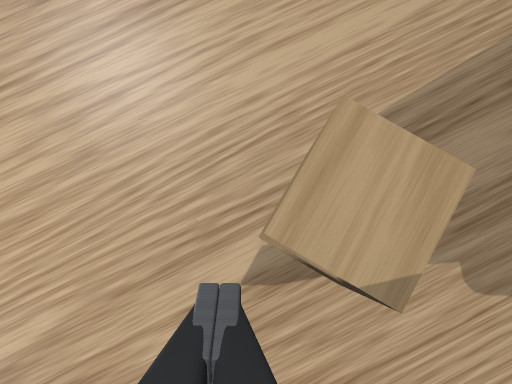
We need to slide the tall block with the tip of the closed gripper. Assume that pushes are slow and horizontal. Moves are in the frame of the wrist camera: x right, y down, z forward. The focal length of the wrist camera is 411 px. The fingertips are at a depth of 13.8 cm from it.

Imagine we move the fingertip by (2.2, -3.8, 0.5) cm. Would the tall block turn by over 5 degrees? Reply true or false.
true

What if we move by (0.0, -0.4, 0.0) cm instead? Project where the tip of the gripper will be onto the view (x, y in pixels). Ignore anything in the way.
(220, 283)

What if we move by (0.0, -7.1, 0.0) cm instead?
(220, 83)

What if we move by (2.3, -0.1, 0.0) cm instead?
(289, 292)

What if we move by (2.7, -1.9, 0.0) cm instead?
(300, 238)

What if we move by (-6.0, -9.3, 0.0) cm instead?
(40, 17)
